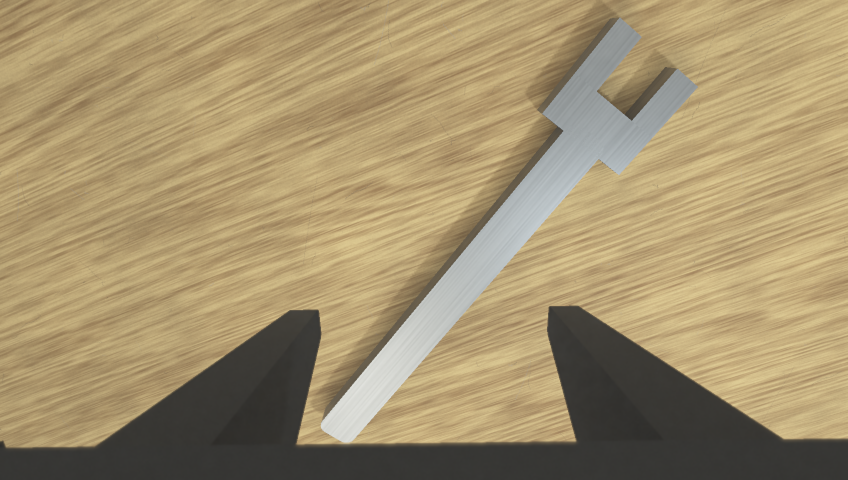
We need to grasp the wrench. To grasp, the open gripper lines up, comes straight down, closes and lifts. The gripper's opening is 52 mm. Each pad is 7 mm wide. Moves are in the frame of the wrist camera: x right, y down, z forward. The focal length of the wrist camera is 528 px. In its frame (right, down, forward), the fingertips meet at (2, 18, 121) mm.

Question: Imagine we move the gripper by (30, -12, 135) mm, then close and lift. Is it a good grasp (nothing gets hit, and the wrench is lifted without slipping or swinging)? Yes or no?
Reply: No
